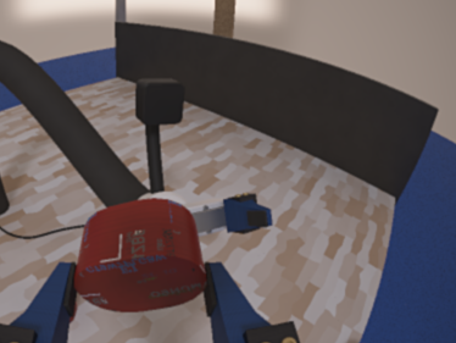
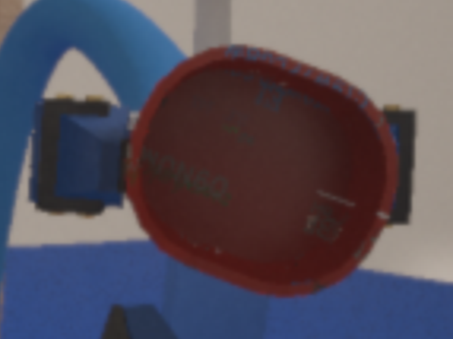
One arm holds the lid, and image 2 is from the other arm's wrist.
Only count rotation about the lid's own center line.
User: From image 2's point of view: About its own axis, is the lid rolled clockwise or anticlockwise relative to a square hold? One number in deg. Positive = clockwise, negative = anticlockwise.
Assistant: 18
